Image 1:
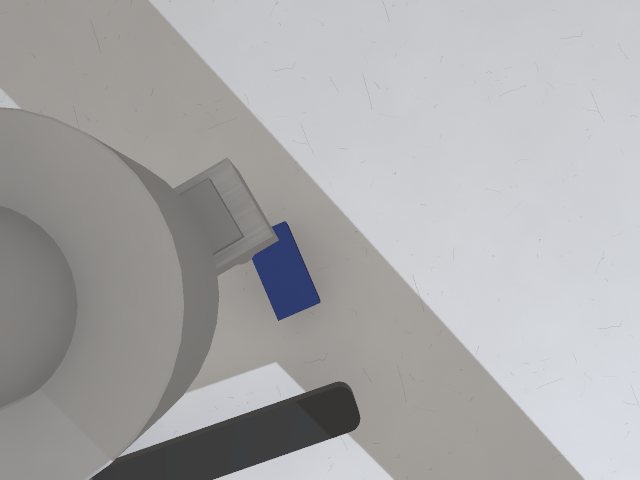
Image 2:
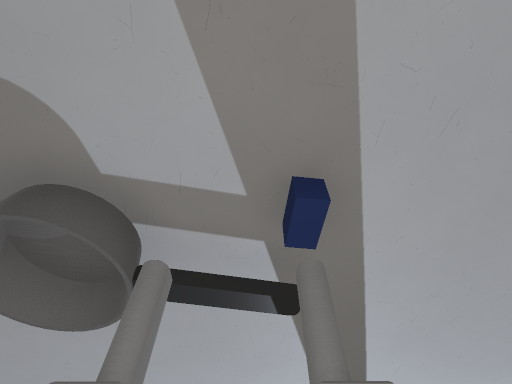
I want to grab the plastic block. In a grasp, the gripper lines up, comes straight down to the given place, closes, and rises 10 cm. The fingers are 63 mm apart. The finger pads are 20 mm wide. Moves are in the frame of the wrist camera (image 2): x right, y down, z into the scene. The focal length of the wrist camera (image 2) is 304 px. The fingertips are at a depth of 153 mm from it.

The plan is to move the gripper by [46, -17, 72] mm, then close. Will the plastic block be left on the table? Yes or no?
No

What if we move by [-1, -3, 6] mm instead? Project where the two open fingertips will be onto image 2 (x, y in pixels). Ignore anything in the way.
[173, 262] and [293, 262]

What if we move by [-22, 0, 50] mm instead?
[159, 252] and [253, 251]

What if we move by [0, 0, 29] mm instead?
[184, 259] and [289, 258]

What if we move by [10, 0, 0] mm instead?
[191, 272] and [316, 271]
